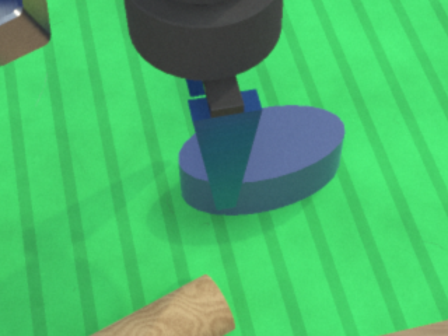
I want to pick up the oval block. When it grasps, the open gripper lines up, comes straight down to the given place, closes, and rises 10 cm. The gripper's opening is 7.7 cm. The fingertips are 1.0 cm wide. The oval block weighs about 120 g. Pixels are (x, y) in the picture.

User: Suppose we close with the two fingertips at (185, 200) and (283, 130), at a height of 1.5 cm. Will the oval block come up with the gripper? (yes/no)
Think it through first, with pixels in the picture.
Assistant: Way in: a finger hits the oval block at (280, 106).
Answer: no
